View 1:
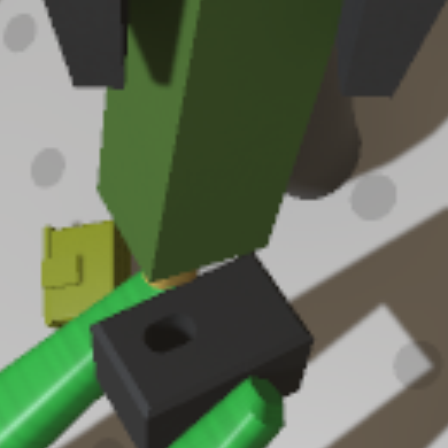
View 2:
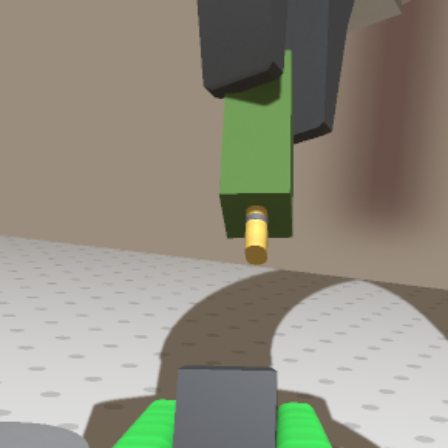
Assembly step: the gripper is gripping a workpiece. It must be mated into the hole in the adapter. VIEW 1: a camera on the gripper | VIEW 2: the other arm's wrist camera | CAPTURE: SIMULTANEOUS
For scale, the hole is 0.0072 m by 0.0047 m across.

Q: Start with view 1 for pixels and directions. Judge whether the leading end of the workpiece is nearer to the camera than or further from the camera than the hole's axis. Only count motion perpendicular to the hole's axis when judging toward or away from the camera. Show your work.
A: View 1: tip at [170, 272], hole at [169, 333]
View 2: tip at [255, 255], hole at [223, 379]
Let g be the gap along the axis, d the offset away from view 1's camera, and s the offset to the right in view 1
s ≈ 0.0 mm
In view 1 it looks 6.5 mm out along the axis: 0.51 g + 0.86 d = 6.5
In view 2 it looks 22.2 mm out along the axis: 0.95 g - 0.17 d - 0.25 s = 22.2
Solving: g = 22.3 mm, d = -5.7 mm
Answer: Nearer

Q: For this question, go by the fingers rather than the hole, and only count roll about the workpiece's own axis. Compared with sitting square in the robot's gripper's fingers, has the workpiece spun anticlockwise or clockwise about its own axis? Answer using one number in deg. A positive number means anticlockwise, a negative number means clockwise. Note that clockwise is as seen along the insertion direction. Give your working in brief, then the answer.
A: Across its tip, its midline runs from [144, 280] to [196, 264]
Square in the fingers, that would run from [141, 269] to [199, 275]
So it's rolled about 27° anticlockwise
Answer: 27

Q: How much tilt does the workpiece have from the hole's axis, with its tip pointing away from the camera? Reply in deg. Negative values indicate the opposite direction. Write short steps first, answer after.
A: If it were straight, the workpiece would be seen about 34° from end-on
It's seen about 39° from end-on
Its rear end leans 39 - 34 = 5° further from the camera, so its tip points nearer to the camera
Answer: -5

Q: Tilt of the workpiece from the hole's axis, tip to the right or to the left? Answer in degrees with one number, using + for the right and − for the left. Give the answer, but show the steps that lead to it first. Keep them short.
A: Tip at [170, 272]
30 mm back along its center line: [218, 42]
If it were straight, that would be at [176, 60]
The difference has a component of 42.0 px to the right
At about 12.35 px/mm, that's 42.0 / 12.35 = 3.4 mm
Its rear end leans asin(3.4 / 30) = 7° that way, so its tip points to the left
Answer: -7

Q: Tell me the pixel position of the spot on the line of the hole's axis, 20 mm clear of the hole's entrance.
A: [172, 241]

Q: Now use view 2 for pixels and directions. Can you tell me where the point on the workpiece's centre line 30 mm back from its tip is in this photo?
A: [260, 127]

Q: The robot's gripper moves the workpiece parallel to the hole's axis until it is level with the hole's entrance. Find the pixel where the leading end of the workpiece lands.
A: [250, 375]

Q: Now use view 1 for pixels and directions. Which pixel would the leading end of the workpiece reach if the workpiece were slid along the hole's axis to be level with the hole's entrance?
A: [168, 370]

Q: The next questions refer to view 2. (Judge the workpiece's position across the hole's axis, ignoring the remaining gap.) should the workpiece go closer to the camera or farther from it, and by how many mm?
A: farther from the camera, 3.2 mm
